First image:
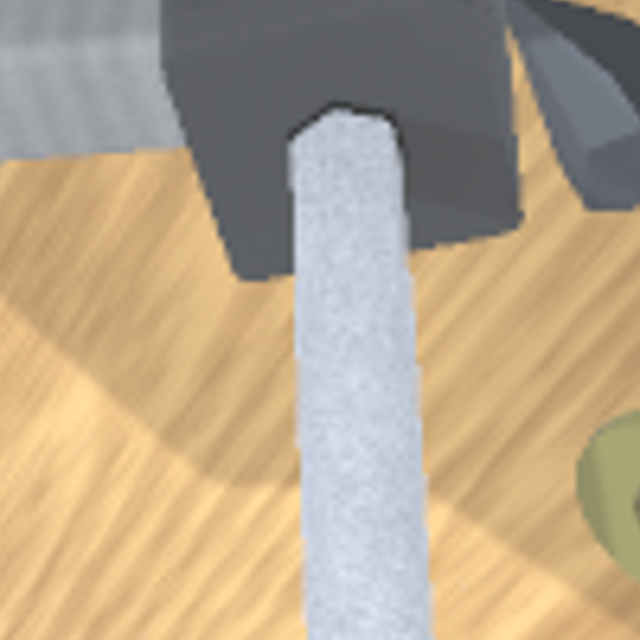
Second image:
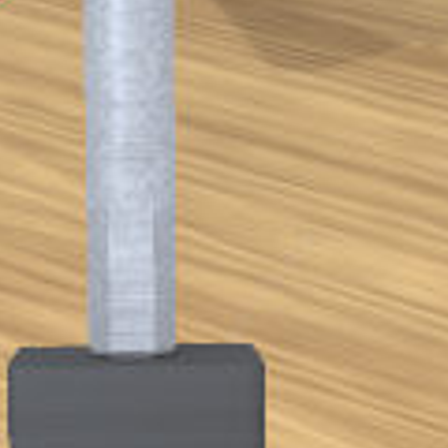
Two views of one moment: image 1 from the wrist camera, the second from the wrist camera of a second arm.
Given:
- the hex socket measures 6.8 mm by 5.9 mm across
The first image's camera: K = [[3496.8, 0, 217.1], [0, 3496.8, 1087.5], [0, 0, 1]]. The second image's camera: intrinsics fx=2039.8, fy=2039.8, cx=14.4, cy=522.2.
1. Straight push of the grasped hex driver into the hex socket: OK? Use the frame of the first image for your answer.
Yes. It's lined up and straight, so slide it straight in.
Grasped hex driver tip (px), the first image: (346, 146)
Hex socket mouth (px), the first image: (347, 146)
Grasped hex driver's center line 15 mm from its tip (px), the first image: (356, 361)
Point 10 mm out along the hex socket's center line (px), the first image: (354, 288)
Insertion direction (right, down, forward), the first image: [-0.02, -0.86, 0.51]
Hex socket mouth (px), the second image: (135, 355)
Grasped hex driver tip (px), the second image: (132, 352)
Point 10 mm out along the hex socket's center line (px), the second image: (133, 210)
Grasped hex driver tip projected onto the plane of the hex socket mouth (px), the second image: (132, 355)
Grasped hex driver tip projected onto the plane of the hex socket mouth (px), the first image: (346, 144)
